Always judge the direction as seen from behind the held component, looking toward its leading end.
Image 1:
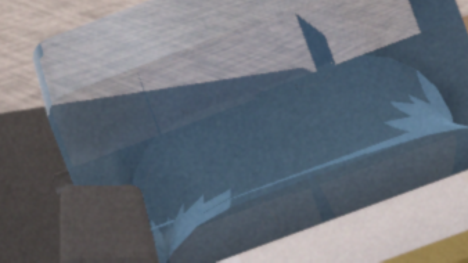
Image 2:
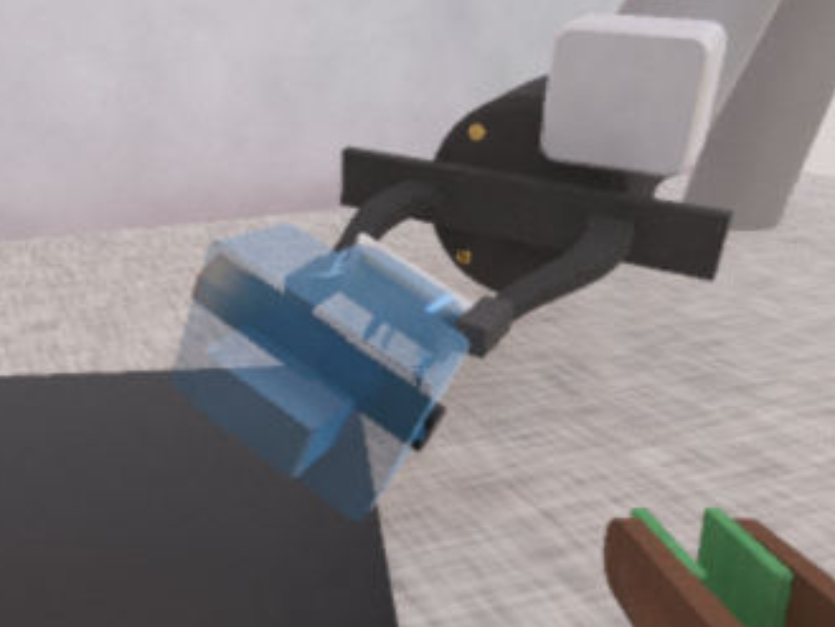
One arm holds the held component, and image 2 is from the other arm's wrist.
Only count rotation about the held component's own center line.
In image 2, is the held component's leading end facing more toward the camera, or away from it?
toward
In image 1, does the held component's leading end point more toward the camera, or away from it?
away
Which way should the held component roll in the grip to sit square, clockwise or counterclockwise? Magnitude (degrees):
clockwise, 20.3°
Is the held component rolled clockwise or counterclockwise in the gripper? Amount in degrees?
counterclockwise, 20.3°
